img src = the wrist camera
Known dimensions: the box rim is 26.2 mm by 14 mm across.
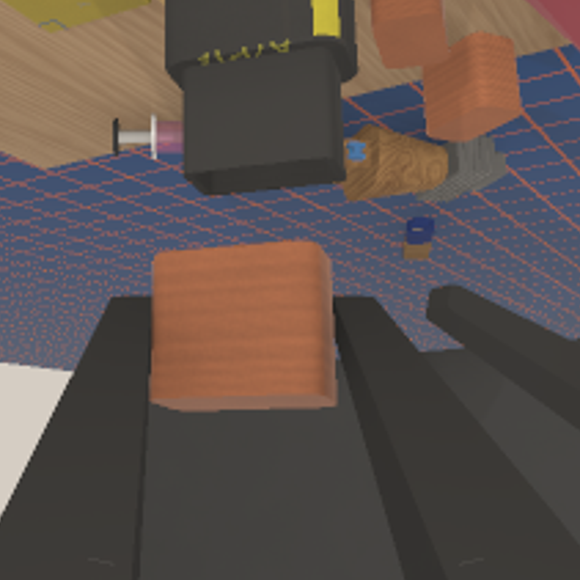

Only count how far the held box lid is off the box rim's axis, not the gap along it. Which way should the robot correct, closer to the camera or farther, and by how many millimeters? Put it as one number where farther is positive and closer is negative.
-9.3 mm
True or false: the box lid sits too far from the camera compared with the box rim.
True
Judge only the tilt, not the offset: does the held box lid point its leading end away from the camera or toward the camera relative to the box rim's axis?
away
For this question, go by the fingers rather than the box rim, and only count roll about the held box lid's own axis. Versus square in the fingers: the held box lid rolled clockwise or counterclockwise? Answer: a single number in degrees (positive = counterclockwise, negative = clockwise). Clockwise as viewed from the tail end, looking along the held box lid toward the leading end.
19
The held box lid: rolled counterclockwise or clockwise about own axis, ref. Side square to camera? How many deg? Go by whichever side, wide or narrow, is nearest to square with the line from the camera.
counterclockwise, 15 degrees
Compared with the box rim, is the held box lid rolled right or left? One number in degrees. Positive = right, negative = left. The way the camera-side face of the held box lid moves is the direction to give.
0
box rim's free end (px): (265, 177)
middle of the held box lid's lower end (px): (242, 259)
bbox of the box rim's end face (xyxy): [179, 156, 348, 197]
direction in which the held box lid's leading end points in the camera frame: [0.01, -0.95, 0.32]
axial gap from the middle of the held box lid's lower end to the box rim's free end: 12.1 mm
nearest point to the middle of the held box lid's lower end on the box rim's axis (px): (267, 245)
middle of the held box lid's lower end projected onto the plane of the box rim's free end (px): (241, 194)
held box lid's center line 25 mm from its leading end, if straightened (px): (245, 401)
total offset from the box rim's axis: 10.2 mm
